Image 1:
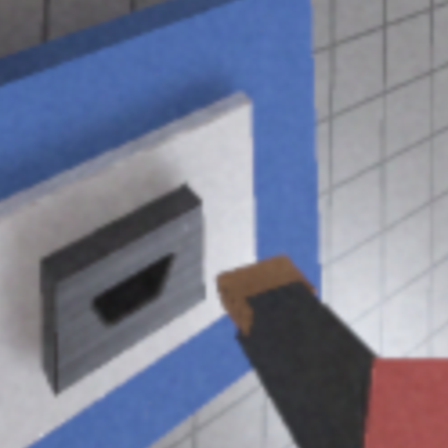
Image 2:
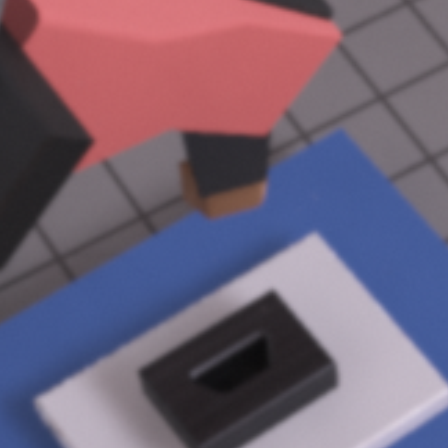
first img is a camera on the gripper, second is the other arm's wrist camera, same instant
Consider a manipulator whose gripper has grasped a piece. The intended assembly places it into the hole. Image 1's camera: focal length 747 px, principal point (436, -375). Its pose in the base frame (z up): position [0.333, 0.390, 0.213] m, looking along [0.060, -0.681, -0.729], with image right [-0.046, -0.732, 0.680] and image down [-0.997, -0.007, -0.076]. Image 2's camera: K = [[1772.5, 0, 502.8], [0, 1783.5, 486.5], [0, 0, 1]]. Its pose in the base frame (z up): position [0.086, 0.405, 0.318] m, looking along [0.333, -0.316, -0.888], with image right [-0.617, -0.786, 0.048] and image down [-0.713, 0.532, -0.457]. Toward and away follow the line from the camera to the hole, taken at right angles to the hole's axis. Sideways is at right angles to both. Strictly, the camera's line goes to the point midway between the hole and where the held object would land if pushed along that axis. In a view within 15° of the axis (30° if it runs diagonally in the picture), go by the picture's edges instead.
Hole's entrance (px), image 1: (134, 292)
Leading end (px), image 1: (247, 279)
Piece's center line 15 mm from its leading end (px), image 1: (297, 344)
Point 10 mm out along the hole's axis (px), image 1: (157, 326)
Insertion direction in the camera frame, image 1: [-0.68, 0.08, 0.73]
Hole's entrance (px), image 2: (237, 365)
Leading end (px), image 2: (230, 200)
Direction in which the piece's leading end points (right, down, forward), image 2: [-0.10, 0.40, 0.91]
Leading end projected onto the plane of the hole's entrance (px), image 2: (243, 292)
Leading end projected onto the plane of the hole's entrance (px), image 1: (180, 203)

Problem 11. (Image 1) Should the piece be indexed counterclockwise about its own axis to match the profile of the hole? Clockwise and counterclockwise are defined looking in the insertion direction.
Yes

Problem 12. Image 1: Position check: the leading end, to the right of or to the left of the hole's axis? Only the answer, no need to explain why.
Right

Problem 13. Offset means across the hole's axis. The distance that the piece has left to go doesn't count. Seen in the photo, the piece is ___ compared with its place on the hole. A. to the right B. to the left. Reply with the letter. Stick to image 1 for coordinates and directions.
A

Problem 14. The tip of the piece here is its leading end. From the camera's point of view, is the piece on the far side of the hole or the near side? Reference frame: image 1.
The near side

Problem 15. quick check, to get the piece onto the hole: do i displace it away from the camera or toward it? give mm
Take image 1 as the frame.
away from the camera, 5.4 mm

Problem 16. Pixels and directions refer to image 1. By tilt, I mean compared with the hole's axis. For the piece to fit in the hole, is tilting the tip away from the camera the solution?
Yes

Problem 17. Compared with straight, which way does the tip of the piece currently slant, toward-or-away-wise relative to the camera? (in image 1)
Toward the camera
